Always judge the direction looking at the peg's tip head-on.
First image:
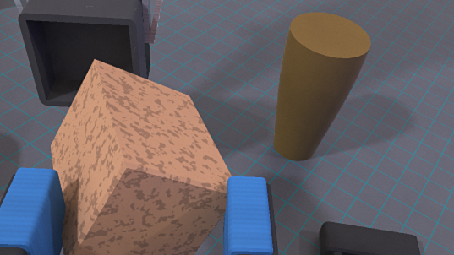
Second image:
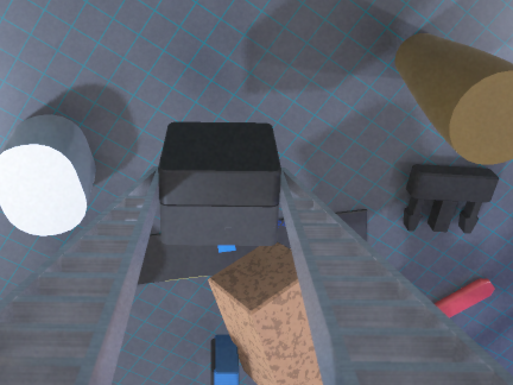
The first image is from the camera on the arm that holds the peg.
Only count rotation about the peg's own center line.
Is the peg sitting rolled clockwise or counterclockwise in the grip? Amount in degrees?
Counterclockwise, 29.9°

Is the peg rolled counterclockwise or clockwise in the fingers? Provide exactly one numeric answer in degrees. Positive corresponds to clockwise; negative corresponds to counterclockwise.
-29.9
